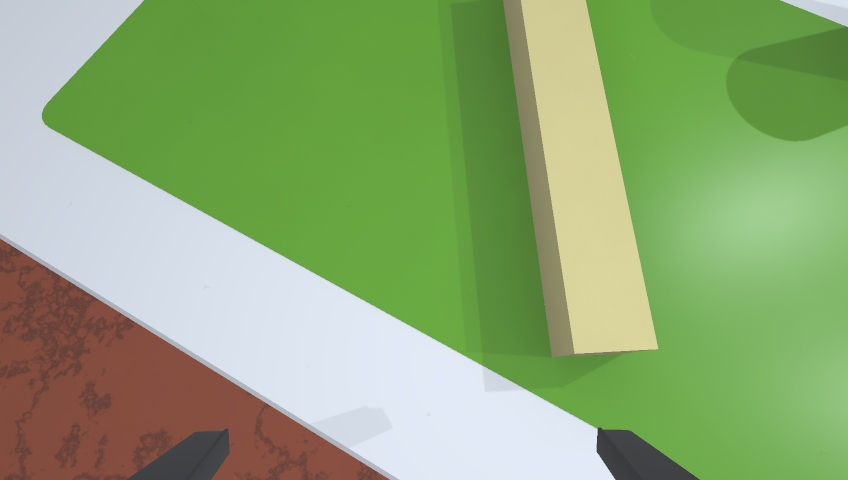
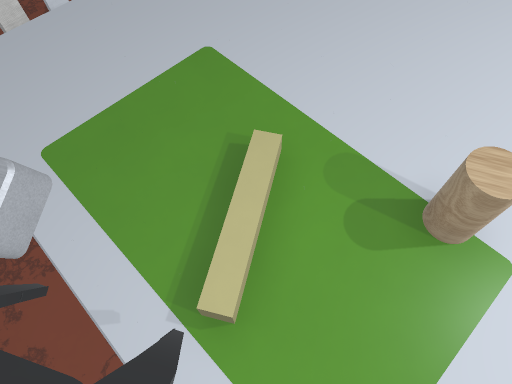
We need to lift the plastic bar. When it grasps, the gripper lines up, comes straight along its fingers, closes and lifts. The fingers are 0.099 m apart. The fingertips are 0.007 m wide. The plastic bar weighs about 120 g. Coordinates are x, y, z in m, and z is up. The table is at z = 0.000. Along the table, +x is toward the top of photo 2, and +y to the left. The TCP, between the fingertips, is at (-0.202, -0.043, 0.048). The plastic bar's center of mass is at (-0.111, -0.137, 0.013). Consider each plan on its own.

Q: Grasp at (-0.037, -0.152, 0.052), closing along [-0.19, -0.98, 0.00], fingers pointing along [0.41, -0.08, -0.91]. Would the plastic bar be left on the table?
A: Yes.

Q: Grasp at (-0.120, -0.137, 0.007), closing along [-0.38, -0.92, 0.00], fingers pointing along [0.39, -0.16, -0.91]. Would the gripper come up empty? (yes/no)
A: no

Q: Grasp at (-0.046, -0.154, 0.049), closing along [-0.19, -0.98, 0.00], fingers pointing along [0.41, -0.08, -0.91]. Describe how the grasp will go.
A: The fingers miss it, and close on air.

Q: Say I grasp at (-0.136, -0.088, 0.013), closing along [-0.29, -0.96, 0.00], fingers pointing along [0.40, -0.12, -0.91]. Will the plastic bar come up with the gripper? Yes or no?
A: No

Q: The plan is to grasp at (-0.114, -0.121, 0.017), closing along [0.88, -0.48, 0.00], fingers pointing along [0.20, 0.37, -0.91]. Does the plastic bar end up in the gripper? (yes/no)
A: no

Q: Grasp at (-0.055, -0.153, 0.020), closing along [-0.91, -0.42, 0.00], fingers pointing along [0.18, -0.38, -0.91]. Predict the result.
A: It swings in the fingers, since they grip too far from its center of mass.

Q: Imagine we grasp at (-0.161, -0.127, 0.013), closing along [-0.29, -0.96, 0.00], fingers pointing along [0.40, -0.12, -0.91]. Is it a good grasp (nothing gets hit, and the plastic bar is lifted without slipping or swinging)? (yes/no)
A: yes

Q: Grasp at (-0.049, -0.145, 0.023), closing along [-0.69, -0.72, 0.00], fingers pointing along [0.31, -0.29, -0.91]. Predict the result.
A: It swings in the fingers, since they grip too far from its center of mass.
